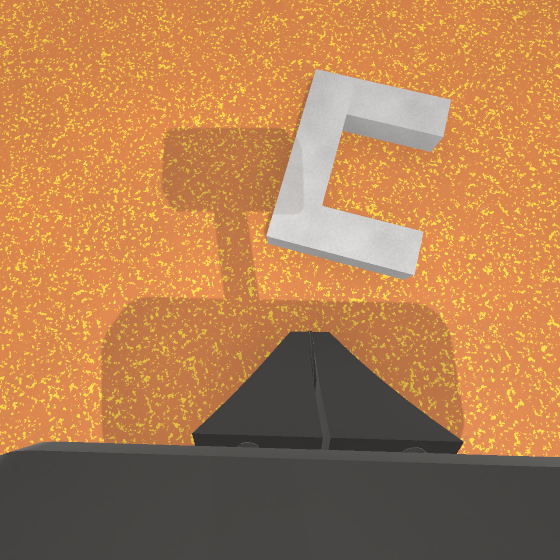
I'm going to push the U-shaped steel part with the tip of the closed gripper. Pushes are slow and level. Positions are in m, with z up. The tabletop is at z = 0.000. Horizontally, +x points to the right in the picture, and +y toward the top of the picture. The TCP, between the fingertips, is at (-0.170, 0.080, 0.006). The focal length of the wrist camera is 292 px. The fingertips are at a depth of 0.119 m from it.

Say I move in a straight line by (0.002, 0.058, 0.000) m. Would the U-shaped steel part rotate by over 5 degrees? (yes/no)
yes

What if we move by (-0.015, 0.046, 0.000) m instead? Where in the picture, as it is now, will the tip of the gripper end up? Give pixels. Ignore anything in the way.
(273, 229)
